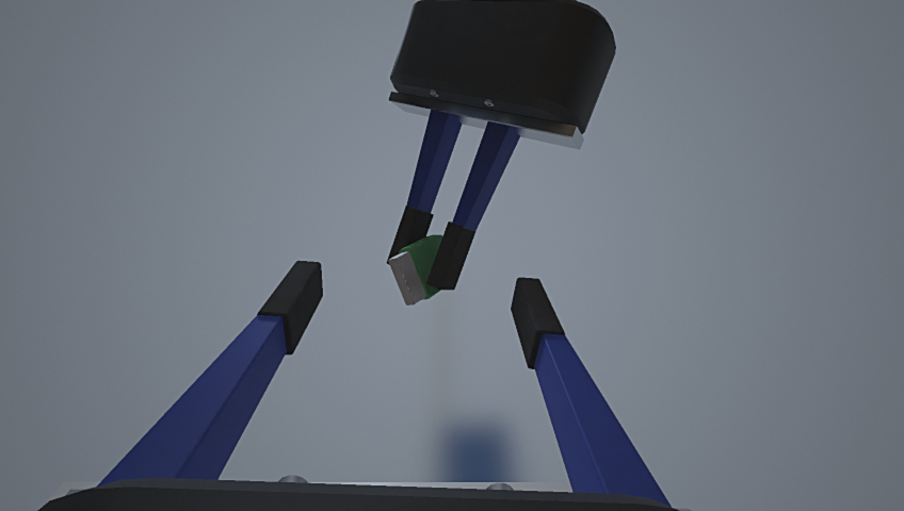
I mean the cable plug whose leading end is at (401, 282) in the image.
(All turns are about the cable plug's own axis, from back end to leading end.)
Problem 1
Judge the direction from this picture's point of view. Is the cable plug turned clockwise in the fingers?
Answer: No
